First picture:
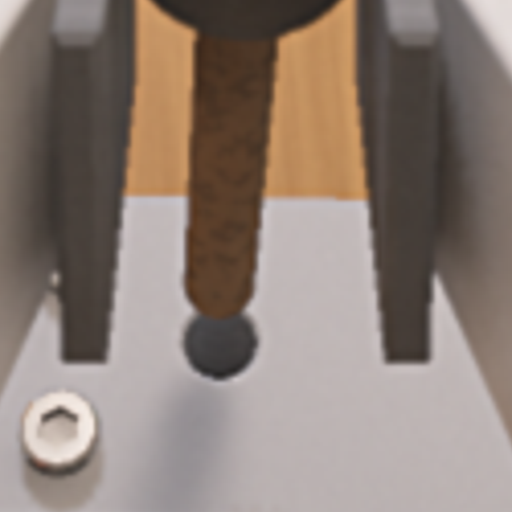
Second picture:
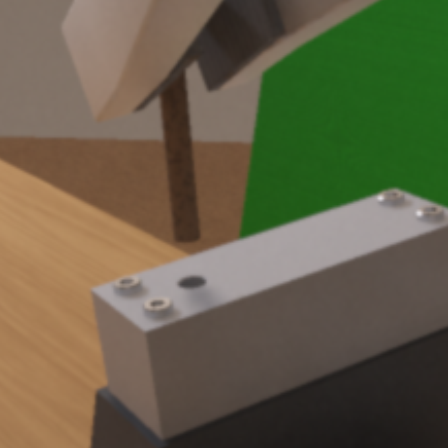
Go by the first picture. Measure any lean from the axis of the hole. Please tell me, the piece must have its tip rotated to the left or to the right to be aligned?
To the right.
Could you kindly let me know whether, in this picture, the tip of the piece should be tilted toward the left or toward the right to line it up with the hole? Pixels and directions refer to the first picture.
The tip should be tilted toward the right.
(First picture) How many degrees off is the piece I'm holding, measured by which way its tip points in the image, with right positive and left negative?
-2°
